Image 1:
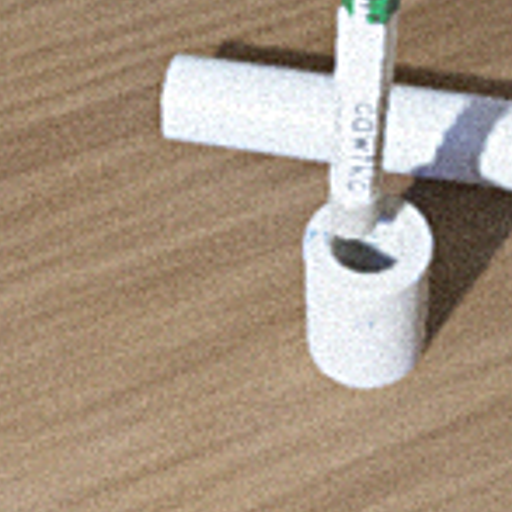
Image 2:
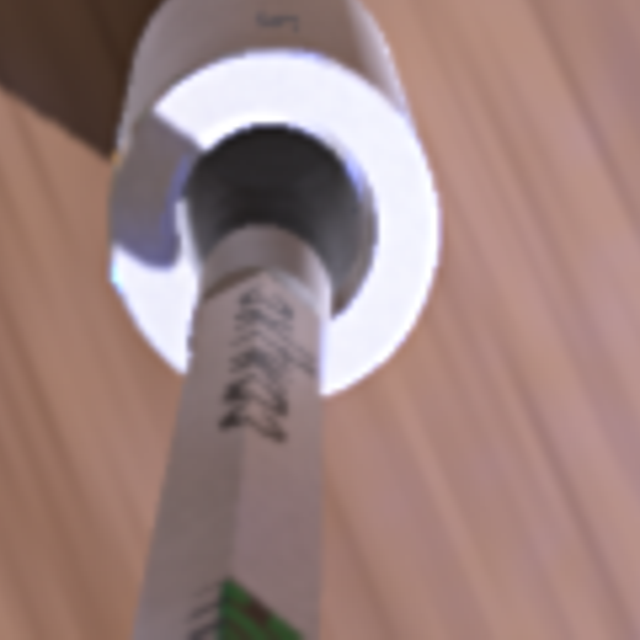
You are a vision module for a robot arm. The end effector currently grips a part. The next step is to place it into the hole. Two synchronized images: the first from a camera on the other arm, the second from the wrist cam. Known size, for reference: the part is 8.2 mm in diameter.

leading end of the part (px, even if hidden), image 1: [353, 223]
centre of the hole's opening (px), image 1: [368, 241]
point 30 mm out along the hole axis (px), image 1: [371, 131]
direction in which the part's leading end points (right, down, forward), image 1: [-0.03, 0.58, 0.82]
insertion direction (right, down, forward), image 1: [0.01, 0.54, 0.84]
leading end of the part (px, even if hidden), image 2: [264, 293]
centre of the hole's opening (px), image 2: [271, 224]
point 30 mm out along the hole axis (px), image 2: [282, 416]
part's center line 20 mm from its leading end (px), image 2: [252, 410]
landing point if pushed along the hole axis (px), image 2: [263, 268]
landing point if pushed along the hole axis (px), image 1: [353, 238]
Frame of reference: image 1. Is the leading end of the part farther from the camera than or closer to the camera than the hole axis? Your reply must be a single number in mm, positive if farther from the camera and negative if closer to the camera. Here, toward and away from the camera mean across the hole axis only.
0.5
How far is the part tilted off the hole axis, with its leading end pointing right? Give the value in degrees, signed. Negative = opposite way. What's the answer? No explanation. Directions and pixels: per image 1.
-2
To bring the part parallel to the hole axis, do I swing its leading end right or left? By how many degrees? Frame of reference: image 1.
2° right
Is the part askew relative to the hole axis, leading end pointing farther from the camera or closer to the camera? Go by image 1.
closer
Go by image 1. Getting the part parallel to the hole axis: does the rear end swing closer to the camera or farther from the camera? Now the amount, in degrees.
3° closer
